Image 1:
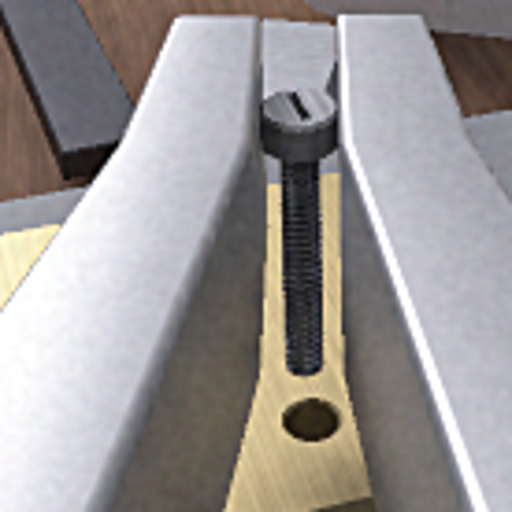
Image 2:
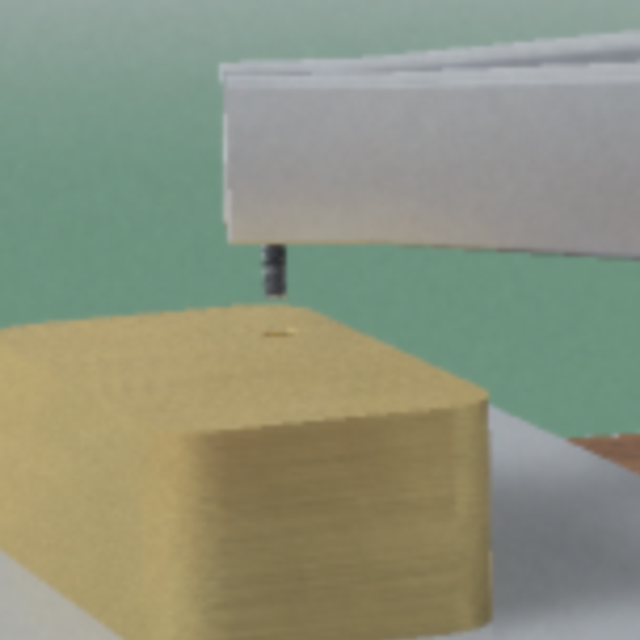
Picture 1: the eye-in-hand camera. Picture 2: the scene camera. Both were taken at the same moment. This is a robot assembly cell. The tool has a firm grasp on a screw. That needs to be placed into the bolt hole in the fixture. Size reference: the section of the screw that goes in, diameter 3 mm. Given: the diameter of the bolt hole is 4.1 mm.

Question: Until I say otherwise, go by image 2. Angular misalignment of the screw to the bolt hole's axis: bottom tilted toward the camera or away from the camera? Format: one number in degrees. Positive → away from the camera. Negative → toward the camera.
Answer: 0
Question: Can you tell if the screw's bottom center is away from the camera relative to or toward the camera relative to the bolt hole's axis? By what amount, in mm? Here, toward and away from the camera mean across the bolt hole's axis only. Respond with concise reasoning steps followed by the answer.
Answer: Image 2: bottom at [275, 297], bolt hole at [281, 333]
Image 1: bottom at [304, 365], bolt hole at [312, 419]
Let g be the gap along the axis, d the offset away from image 2's camera, and s the offset to the right in image 2
s ≈ -0.6 mm
In image 2 it looks 4.2 mm out along the axis: 0.98 g + 0.19 d = 4.2
In image 1 it looks -0.5 mm across the axis (right is positive): 1.0 d - 0.06 s = -0.5
Solving: g = 4.4 mm, d = -0.5 mm
Answer: Toward, 0.5 mm
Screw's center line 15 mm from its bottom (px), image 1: [300, 190]
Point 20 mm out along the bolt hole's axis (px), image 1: [307, 188]
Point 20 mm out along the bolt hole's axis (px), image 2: [278, 161]
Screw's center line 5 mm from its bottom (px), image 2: [274, 253]
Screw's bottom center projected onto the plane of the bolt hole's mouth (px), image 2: [276, 334]
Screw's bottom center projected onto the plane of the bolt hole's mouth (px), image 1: [305, 413]
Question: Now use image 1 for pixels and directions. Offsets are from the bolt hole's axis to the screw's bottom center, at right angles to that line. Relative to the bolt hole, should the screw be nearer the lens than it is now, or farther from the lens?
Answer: Nearer
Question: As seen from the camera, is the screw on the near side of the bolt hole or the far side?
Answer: far
